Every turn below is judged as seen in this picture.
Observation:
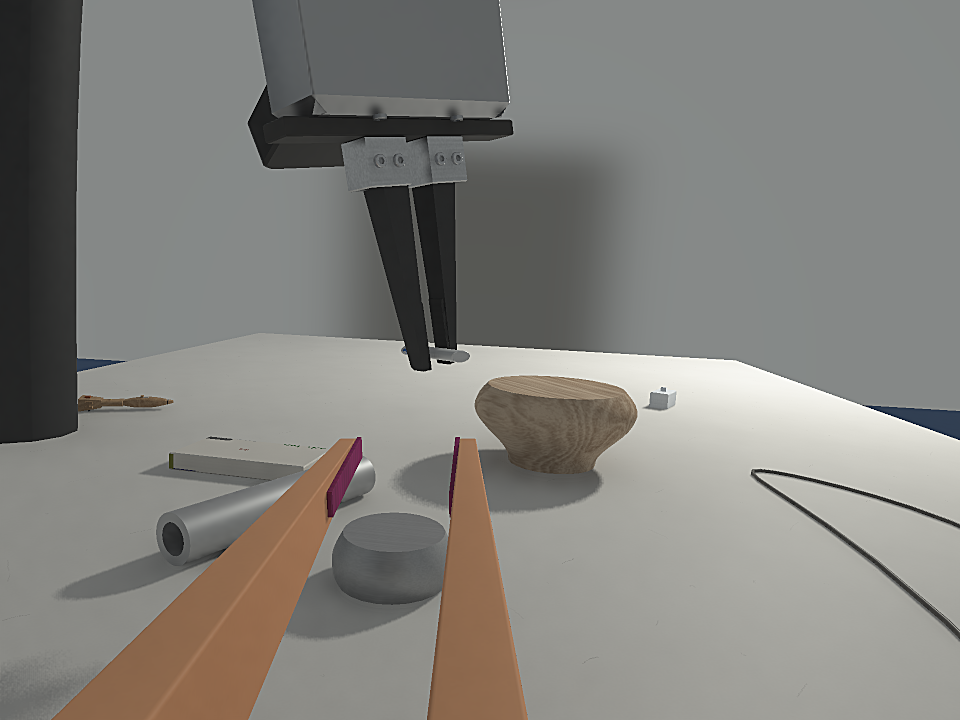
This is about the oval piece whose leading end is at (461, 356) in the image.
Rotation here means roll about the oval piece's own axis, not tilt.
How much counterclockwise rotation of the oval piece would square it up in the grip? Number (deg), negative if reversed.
10
